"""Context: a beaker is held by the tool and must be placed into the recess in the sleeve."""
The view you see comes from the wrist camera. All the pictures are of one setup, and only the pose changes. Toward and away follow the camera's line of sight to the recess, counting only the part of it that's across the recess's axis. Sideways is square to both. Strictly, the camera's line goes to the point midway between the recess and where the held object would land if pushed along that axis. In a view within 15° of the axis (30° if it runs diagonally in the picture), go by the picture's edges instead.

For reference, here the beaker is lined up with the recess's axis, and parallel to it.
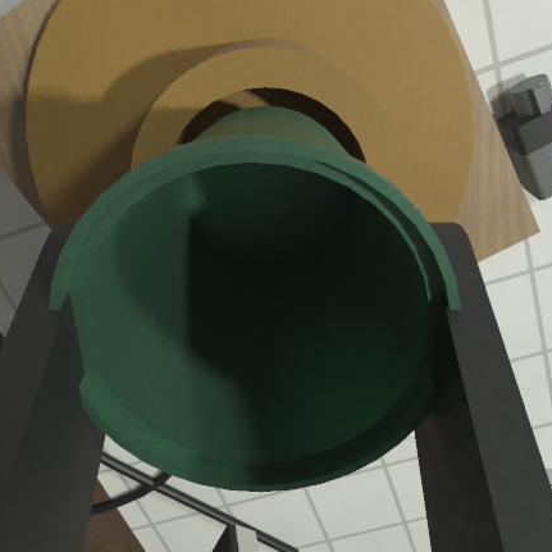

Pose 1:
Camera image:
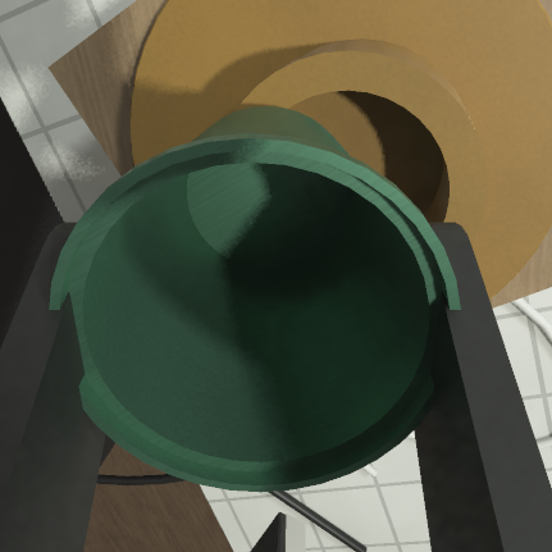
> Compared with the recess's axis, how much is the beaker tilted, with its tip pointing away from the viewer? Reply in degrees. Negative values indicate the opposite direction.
6
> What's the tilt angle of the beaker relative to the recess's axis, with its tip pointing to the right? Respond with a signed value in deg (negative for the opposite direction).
-10
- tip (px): (267, 194)
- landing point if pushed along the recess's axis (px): (271, 188)
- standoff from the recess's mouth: 3 mm

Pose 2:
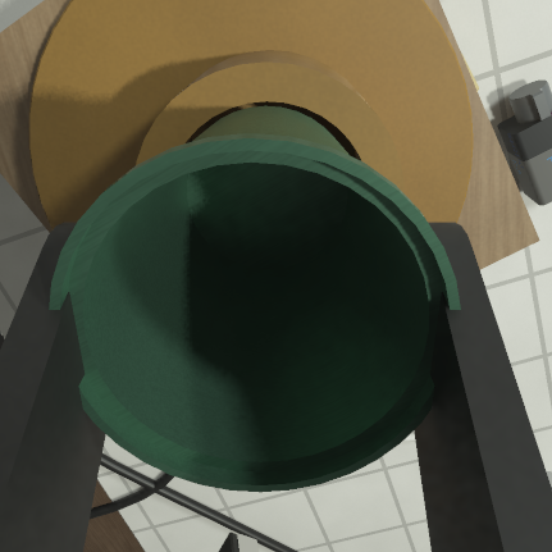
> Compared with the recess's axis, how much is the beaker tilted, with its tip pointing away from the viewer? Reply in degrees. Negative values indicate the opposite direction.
0
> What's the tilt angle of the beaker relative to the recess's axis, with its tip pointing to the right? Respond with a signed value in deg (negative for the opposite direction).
0
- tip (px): (267, 194)
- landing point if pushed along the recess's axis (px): (267, 194)
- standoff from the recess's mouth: 0 mm

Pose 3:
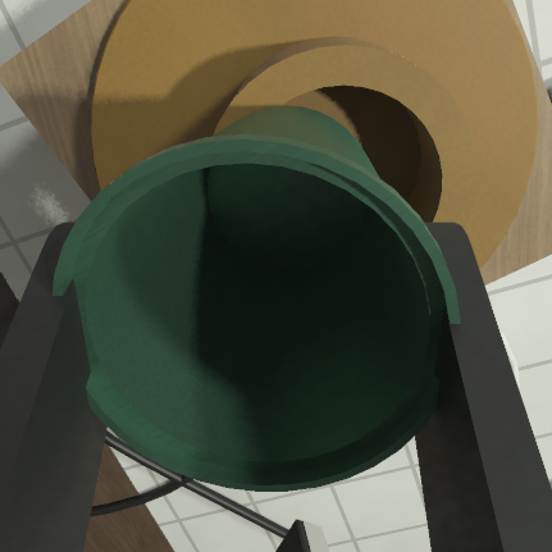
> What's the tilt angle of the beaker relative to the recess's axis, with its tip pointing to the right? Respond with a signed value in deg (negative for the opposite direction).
3
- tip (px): (287, 193)
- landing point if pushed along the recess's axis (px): (287, 192)
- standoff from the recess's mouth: 1 mm

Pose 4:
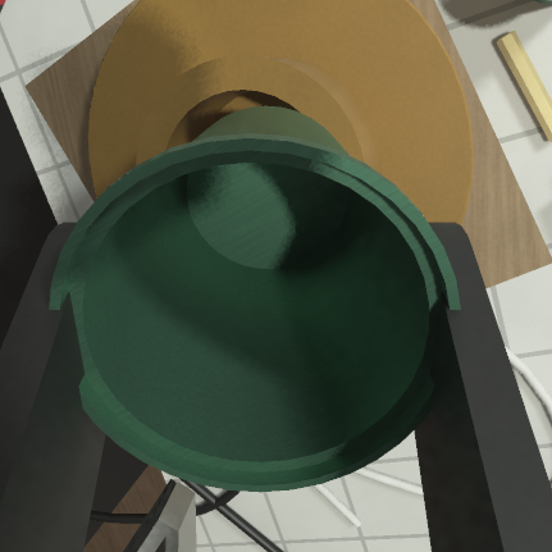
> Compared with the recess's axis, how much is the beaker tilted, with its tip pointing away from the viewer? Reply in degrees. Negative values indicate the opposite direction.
10
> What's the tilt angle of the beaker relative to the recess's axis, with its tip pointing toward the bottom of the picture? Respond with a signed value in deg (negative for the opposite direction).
-14
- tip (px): (267, 194)
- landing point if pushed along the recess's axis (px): (284, 183)
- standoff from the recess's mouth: 11 mm

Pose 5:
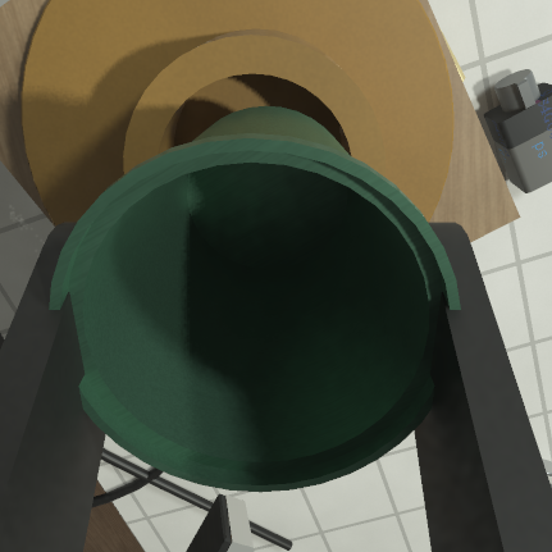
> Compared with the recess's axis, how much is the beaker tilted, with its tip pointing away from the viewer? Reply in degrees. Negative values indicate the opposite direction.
0
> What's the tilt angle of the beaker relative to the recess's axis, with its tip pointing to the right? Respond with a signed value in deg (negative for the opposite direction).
1
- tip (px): (267, 194)
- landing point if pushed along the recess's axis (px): (267, 184)
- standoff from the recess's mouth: 6 mm

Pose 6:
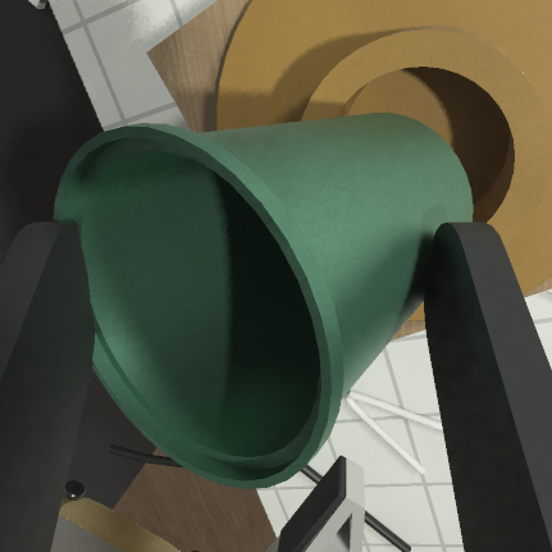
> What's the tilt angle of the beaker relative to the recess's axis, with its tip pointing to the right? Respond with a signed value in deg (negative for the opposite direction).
19
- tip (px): (383, 205)
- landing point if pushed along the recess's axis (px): (397, 175)
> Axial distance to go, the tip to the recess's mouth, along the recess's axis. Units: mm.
Hard to tell from nearly end-on: about 13 to 25 mm. A side view would help.

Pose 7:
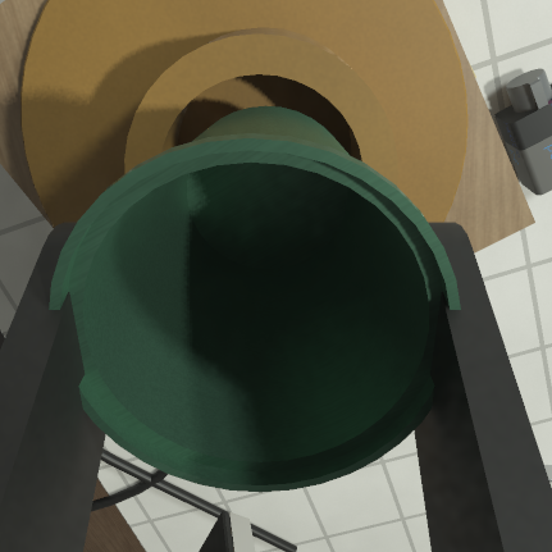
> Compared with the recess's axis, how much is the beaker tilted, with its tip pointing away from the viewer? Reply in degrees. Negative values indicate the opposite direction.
0
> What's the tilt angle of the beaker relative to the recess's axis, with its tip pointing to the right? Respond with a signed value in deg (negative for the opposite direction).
0
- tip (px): (267, 194)
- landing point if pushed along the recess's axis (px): (267, 192)
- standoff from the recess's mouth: 1 mm
